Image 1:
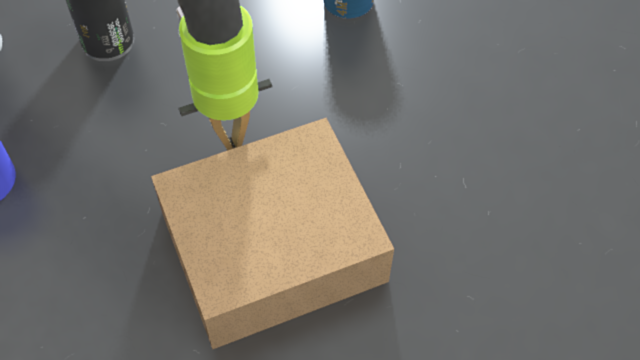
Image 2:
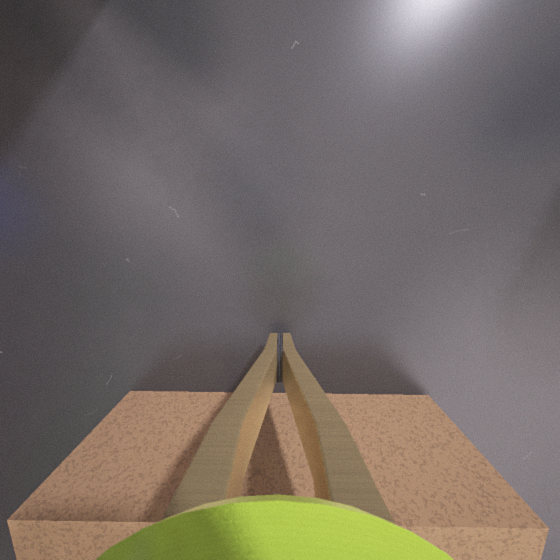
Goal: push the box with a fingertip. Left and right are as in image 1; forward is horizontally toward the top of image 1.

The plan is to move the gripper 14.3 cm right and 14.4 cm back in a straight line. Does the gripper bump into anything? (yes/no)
yes
